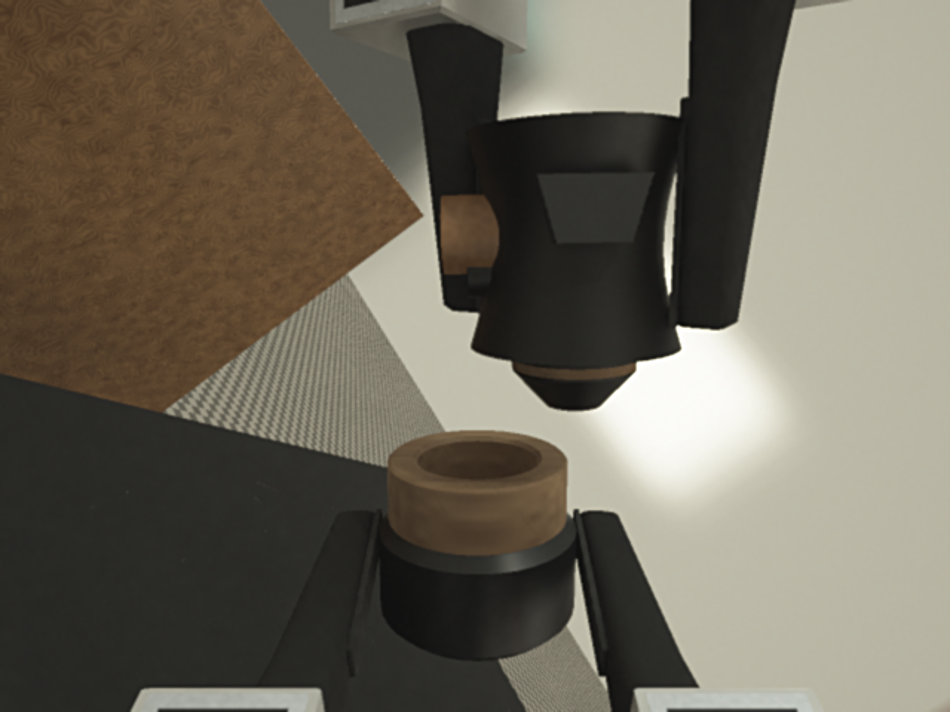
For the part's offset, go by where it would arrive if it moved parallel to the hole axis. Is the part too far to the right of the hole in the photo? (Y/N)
Y

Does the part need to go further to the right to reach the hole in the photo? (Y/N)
N

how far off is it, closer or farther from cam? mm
closer, 7.5 mm

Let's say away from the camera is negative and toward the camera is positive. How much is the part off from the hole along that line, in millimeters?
+7.5 mm

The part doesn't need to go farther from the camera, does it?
Yes, it does.
